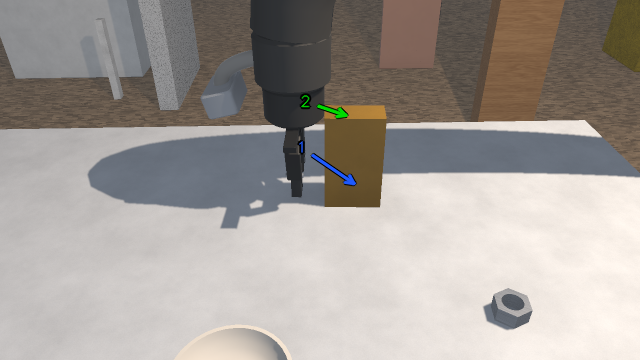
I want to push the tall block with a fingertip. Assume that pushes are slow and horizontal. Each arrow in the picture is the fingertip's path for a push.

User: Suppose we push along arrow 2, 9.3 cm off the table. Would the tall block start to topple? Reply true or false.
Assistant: true
